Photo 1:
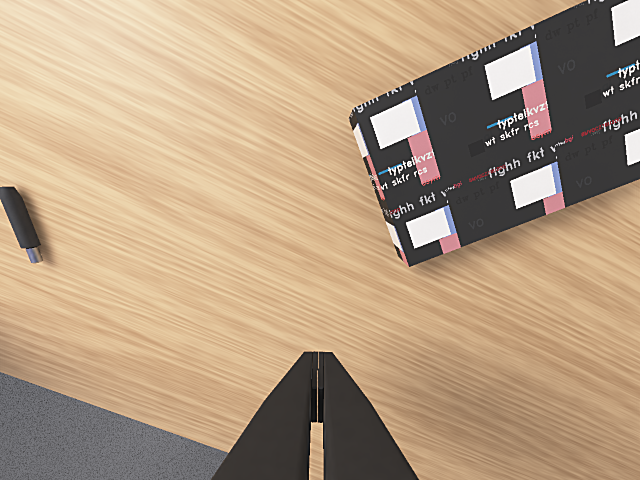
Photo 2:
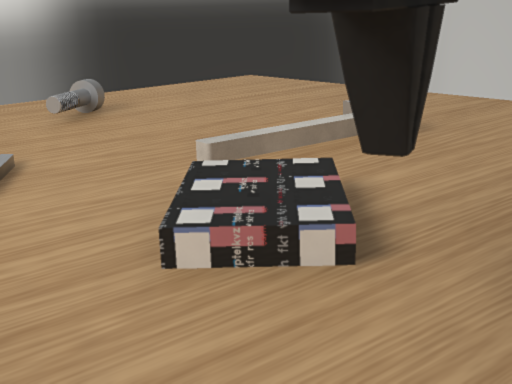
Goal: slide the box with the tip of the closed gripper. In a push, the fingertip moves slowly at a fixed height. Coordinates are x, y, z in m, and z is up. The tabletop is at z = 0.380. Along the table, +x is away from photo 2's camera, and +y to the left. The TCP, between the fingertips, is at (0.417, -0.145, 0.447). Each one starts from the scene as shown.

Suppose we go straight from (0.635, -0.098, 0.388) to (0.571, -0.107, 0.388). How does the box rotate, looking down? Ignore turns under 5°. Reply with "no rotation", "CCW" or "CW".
CW

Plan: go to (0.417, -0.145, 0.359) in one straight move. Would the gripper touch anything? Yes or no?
Yes

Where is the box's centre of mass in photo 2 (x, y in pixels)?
(260, 204)

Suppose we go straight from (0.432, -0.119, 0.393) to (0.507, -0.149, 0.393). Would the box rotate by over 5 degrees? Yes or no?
Yes

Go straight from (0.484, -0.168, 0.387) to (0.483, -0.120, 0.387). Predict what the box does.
It slides, and turns clockwise by about 20° (seen from above).

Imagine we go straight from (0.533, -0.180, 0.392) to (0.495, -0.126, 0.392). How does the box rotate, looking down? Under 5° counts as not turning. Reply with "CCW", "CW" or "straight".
CW
